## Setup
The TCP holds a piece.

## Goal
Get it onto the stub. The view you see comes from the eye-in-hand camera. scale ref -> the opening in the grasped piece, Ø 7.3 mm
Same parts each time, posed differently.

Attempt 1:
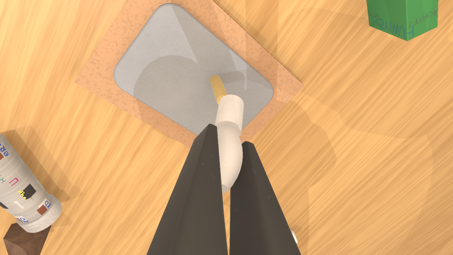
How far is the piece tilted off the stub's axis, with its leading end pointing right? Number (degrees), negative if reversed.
19
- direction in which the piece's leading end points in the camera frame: [0.11, -0.70, 0.70]
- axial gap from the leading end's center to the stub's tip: 0.6 cm

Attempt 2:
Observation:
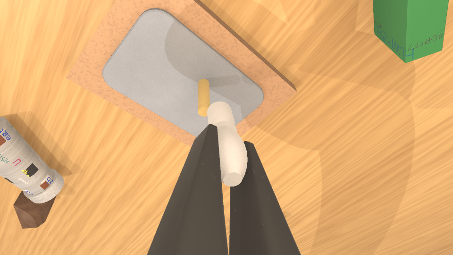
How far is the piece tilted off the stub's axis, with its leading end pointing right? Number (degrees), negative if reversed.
-3
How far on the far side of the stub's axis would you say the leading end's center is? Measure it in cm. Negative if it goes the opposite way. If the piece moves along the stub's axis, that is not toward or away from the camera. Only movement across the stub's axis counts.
-0.2
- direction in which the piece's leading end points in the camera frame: [-0.12, -0.54, 0.83]
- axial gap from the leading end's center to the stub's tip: 0.3 cm

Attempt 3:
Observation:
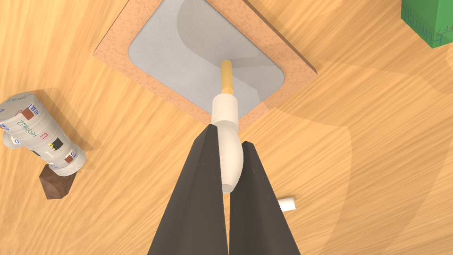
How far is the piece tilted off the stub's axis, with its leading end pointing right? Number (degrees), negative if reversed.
2
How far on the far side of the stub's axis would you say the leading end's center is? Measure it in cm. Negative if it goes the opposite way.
-0.2
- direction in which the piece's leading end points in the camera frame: [0.00, -0.71, 0.70]
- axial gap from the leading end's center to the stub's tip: 1.1 cm

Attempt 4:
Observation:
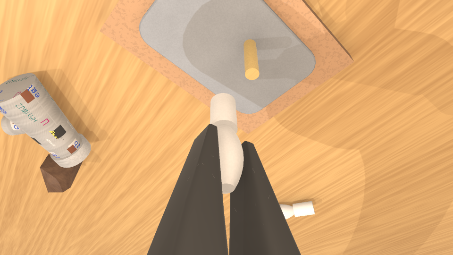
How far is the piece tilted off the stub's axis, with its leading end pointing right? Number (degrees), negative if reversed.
-3
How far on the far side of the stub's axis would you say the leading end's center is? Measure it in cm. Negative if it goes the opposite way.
1.7
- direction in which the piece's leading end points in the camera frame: [-0.03, -0.72, 0.70]
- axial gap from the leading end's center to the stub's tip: 0.0 cm

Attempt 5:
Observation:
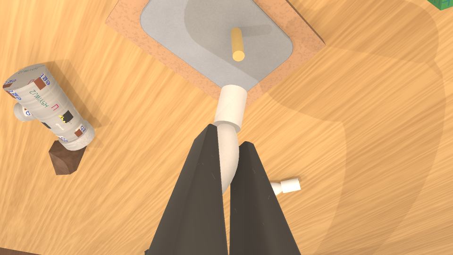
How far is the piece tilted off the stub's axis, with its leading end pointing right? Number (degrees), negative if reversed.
14
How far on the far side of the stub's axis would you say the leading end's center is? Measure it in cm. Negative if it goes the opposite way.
0.1
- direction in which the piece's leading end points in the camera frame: [0.19, -0.89, 0.42]
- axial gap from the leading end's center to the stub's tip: 3.0 cm

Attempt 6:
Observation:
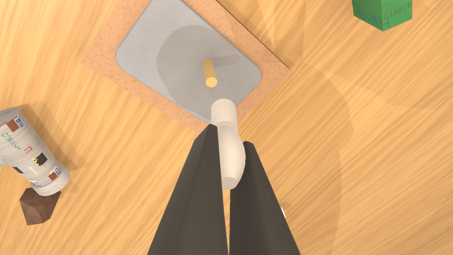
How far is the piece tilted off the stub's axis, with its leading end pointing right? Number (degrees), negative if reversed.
6
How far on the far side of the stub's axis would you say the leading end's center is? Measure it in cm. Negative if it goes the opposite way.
0.3
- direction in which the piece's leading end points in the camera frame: [-0.04, -0.61, 0.79]
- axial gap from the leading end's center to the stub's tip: 2.7 cm

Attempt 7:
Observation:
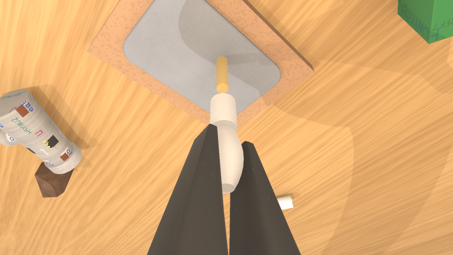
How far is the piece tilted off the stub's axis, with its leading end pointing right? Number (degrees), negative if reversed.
0
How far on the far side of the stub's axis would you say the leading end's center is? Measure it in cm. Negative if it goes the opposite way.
0.0
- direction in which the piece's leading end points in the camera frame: [-0.03, -0.72, 0.70]
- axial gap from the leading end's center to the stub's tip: 1.2 cm

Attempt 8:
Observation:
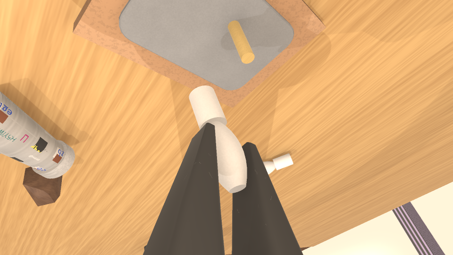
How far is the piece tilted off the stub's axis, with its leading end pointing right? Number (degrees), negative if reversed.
-4
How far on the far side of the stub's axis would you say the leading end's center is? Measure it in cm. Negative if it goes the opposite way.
0.5
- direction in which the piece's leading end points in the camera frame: [-0.33, -0.80, 0.50]
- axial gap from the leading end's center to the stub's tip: 0.8 cm
